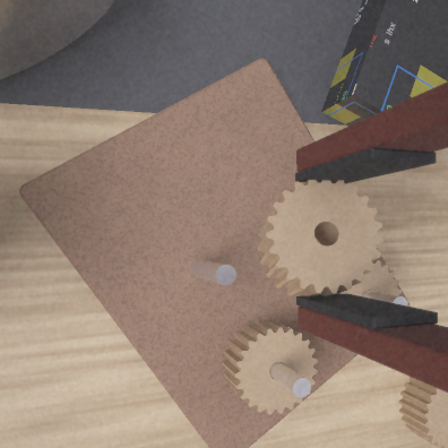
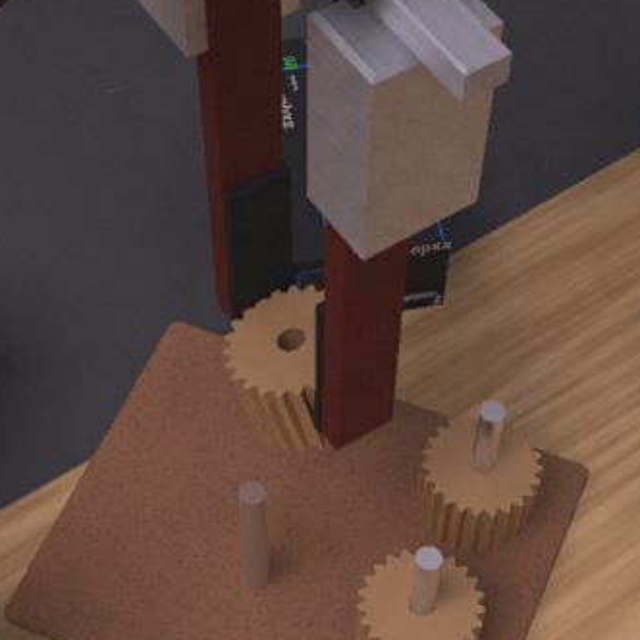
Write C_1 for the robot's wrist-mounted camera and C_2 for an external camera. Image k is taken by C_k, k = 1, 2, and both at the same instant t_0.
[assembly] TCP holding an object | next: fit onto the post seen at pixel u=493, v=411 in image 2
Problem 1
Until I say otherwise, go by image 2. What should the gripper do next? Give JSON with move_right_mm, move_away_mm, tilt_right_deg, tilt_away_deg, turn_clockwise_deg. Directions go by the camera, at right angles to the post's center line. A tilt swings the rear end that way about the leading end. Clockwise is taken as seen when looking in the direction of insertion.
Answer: {"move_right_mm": 41.8, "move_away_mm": 9.2, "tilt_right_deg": 15, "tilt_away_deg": -2, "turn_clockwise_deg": 0}

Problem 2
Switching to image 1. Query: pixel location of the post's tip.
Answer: [400, 305]

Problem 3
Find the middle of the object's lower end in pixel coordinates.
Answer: [310, 247]

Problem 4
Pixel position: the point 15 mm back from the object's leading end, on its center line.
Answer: [322, 237]

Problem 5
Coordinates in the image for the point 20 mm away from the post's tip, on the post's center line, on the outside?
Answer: [435, 312]

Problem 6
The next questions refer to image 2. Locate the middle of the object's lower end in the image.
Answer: [313, 396]

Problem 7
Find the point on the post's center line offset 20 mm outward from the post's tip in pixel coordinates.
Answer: [503, 361]

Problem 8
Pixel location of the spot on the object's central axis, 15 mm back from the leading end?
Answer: [296, 354]

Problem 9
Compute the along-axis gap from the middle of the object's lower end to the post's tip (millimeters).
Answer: 11.5 mm

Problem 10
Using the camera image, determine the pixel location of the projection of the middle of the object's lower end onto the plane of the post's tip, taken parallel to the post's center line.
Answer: [313, 424]

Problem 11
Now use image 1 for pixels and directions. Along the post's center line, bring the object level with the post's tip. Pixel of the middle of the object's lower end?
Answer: [296, 247]
